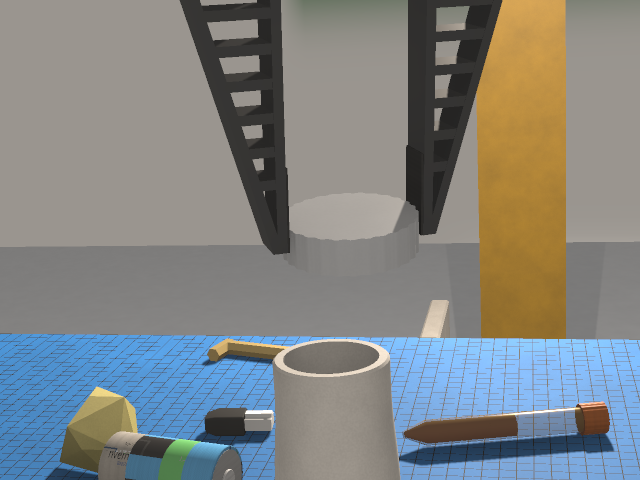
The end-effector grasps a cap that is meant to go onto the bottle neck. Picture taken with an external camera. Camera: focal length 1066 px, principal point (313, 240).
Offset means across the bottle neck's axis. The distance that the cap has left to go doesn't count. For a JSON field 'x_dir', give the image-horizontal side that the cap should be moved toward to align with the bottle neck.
left
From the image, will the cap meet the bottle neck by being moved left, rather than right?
Yes
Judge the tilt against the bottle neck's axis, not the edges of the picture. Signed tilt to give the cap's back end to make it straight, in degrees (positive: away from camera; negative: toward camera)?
+8°
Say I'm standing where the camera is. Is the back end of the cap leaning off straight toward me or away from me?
Toward
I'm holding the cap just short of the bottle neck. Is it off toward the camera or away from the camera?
It's off toward the camera.
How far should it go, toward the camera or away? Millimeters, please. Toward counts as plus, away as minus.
-3.6 mm
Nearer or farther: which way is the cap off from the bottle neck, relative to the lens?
Nearer
